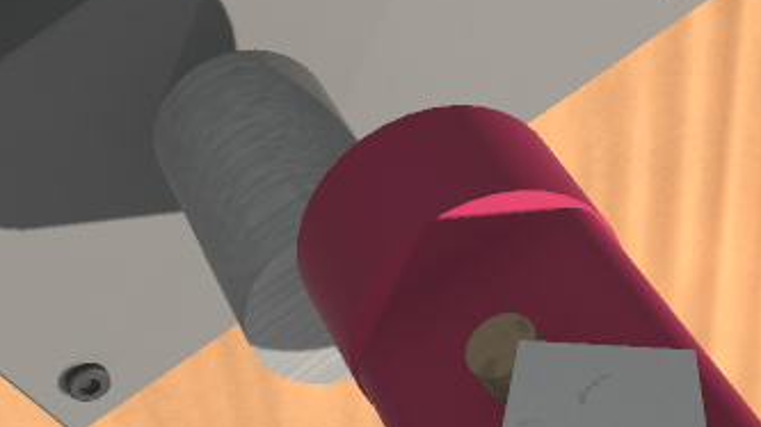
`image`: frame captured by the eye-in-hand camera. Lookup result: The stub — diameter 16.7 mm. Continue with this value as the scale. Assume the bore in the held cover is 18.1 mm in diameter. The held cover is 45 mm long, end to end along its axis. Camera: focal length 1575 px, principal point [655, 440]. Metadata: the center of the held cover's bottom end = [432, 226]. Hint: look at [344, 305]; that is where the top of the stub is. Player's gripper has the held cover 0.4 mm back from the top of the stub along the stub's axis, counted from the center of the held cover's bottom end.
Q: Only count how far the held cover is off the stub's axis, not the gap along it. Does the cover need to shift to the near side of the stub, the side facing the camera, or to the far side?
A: far
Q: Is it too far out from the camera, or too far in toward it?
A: Too far in toward the camera, 2.8 mm.
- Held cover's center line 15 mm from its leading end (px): [506, 338]
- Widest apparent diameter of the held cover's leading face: 281 px
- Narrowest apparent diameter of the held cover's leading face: 213 px
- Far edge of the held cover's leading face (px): [481, 313]
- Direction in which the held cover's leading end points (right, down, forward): [-0.46, -0.65, 0.61]
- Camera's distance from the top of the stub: 13.3 cm
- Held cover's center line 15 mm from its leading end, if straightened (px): [506, 338]
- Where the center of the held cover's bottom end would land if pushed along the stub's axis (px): [430, 224]
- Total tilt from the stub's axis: 0.0°
